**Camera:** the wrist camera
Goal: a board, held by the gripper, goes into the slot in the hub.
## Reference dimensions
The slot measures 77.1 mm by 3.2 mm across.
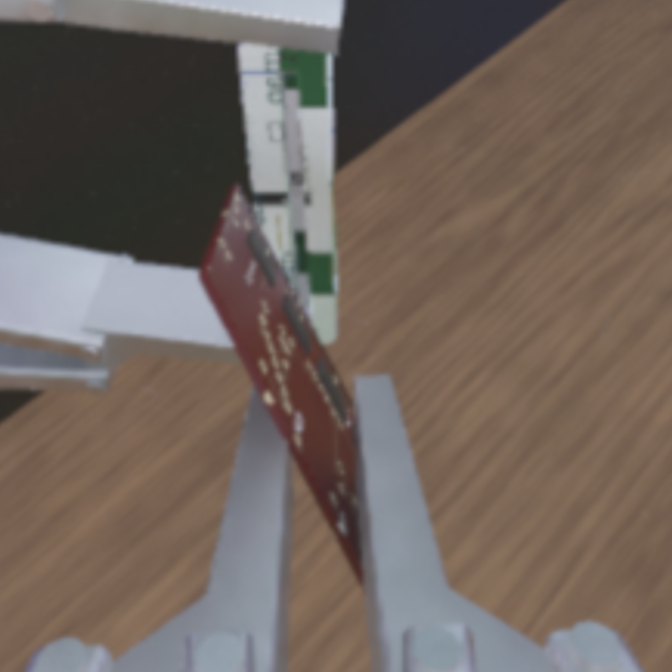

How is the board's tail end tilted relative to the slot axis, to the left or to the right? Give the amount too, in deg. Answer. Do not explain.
1 deg right
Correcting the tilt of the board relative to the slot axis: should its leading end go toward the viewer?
yes
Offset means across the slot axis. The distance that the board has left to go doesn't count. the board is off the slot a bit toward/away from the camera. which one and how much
away, 17 mm
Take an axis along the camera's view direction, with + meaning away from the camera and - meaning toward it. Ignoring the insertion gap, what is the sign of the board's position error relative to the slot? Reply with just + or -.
+
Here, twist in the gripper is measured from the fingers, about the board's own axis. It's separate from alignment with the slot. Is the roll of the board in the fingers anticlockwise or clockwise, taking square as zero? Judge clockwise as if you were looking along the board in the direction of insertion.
anticlockwise
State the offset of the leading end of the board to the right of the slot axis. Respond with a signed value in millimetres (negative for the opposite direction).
6
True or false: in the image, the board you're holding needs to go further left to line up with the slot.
True
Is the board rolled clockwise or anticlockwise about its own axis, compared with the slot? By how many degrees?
26 deg anticlockwise
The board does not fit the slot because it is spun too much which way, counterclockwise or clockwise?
counterclockwise
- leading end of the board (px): (320, 348)
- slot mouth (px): (297, 217)
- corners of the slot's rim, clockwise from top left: (279, 74), (296, 74), (311, 331), (297, 330)
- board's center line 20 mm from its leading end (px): (322, 406)
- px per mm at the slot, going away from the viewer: 3.3
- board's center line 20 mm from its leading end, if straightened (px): (317, 452)
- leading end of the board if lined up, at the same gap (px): (291, 292)
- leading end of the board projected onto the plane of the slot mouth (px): (323, 271)
